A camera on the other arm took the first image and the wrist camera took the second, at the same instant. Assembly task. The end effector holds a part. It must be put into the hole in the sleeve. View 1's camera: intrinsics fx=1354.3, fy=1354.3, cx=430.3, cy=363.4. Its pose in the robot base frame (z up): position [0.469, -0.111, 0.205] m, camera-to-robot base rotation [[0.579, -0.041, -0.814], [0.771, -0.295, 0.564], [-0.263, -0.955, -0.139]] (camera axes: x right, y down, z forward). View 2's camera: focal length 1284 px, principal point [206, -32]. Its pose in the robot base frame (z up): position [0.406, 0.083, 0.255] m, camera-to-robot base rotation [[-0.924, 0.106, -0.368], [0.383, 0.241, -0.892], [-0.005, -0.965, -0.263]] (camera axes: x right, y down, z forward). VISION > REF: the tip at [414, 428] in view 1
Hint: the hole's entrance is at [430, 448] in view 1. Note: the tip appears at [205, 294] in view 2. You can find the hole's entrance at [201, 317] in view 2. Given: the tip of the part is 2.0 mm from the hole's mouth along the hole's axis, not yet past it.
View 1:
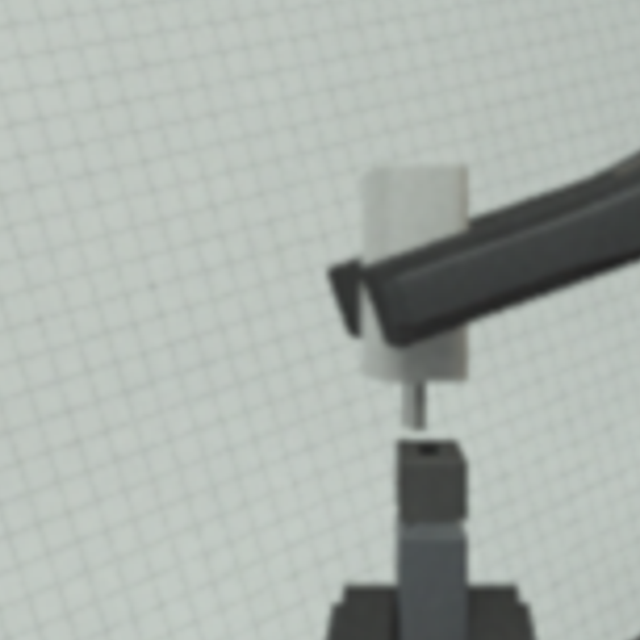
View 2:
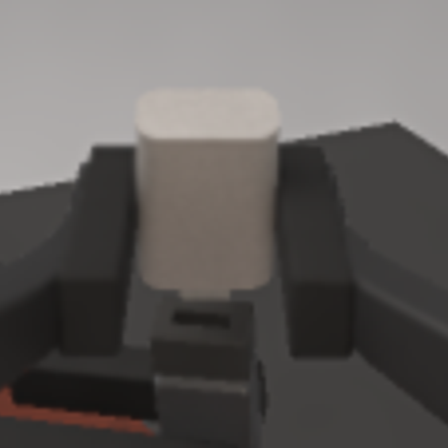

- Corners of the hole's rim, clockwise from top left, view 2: [175, 309], [230, 313], [228, 326], [172, 322]
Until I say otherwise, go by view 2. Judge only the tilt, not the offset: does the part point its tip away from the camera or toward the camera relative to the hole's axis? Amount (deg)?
Away, 1 degree
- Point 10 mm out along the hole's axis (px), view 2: [195, 250]
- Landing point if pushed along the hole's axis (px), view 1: [414, 448]
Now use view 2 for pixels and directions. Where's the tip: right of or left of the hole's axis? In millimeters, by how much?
Right, 0.7 mm
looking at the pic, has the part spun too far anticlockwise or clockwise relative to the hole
anticlockwise
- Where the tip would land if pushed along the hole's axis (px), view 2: [206, 307]
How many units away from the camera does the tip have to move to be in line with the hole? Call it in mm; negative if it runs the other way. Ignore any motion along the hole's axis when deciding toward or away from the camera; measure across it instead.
-1.4
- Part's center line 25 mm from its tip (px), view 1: [412, 177]
